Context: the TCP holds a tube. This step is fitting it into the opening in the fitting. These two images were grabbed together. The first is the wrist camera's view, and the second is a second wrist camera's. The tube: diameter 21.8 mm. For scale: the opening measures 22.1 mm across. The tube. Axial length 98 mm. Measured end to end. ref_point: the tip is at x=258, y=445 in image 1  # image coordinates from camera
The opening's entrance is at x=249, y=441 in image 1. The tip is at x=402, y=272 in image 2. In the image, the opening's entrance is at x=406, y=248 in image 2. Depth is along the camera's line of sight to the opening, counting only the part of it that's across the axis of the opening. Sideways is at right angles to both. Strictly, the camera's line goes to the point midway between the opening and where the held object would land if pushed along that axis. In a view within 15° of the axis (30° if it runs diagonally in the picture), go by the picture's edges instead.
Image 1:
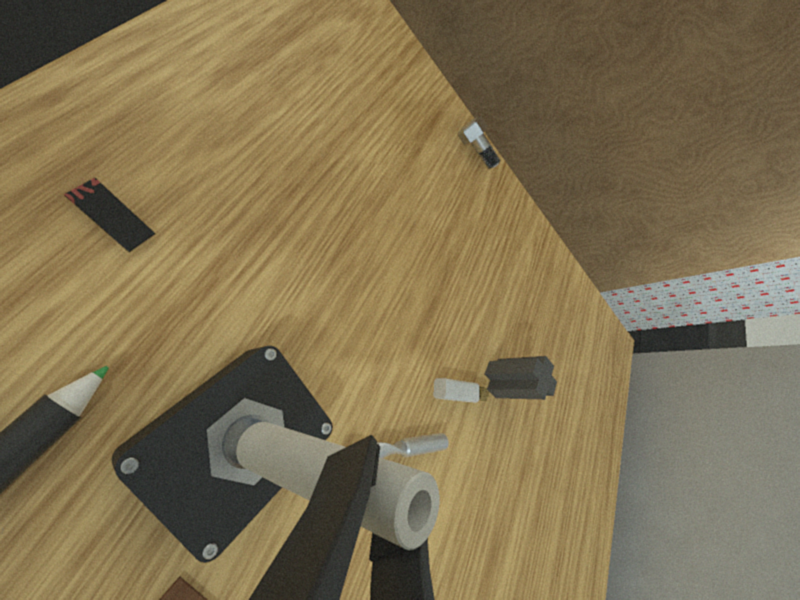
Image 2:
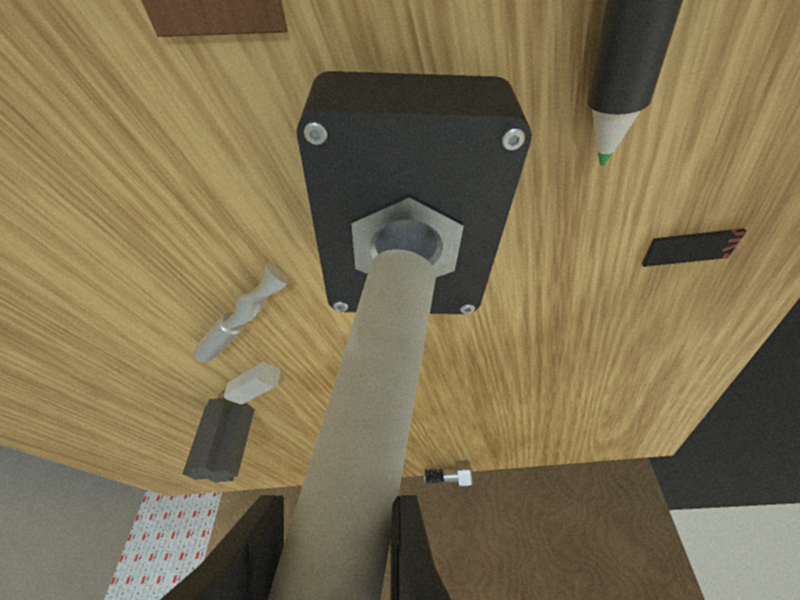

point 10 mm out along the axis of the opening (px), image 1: x=256, y=443
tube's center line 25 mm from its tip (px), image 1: x=288, y=457
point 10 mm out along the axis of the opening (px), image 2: x=406, y=269
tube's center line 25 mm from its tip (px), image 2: x=387, y=337
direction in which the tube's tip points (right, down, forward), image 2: [0.18, -0.79, 0.58]
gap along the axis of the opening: 1.16 cm
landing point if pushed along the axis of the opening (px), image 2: x=402, y=248
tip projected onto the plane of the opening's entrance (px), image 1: x=250, y=442
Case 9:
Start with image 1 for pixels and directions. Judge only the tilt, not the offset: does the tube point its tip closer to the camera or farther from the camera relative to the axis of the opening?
closer
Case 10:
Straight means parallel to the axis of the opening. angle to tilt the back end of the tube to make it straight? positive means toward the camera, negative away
+11°
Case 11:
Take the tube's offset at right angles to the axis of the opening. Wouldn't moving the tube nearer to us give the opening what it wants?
Yes
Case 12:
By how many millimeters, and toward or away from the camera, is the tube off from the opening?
1.1 mm away from the camera.
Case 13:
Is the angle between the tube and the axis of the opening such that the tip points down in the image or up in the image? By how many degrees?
2° up
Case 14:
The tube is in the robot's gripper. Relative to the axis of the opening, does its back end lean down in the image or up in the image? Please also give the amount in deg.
2° down
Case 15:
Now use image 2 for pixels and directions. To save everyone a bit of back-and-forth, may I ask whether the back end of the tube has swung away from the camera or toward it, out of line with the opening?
Away
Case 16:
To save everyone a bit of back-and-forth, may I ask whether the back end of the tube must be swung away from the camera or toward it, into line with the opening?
Toward
